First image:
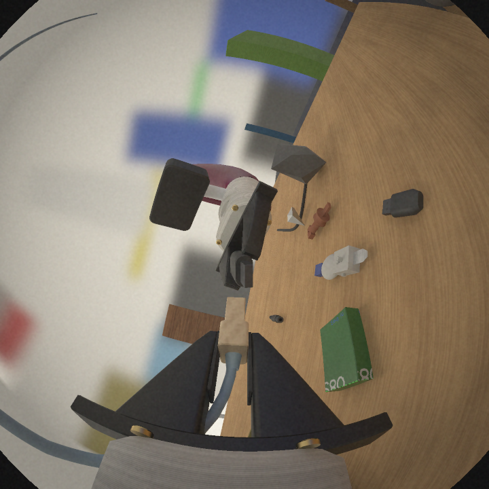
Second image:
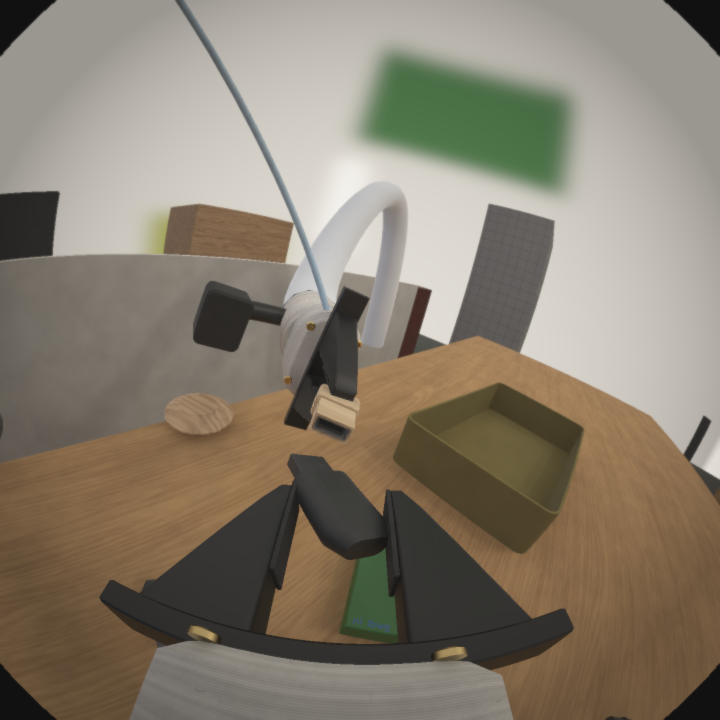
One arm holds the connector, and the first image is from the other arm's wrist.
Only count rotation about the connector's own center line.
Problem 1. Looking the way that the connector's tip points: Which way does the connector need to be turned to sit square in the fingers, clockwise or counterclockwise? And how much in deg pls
counterclockwise, 22.4 deg

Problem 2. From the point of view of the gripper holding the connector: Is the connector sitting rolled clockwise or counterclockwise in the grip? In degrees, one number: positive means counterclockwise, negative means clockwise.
-22.4

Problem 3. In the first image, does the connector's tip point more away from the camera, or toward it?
toward

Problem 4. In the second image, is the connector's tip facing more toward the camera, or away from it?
away

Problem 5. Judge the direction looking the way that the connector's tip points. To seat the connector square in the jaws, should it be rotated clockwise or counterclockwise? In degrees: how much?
counterclockwise, 22.4 deg

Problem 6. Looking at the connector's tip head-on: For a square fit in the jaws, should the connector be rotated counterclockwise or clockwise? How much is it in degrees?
clockwise, 22.4 deg
